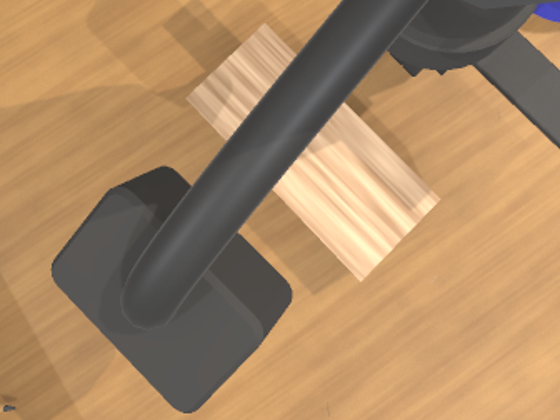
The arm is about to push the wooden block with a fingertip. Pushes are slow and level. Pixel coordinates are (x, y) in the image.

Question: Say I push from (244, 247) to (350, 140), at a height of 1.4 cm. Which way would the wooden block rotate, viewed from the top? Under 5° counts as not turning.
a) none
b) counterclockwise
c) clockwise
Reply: b
